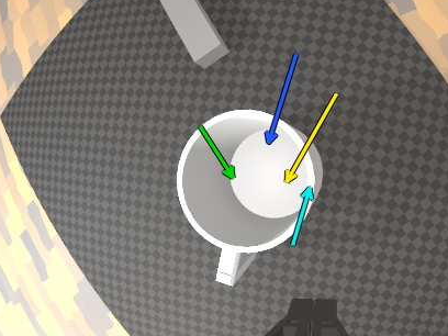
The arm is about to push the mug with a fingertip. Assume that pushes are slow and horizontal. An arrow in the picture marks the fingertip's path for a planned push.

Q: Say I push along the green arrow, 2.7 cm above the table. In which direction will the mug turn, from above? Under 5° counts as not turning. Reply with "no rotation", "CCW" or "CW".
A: CCW
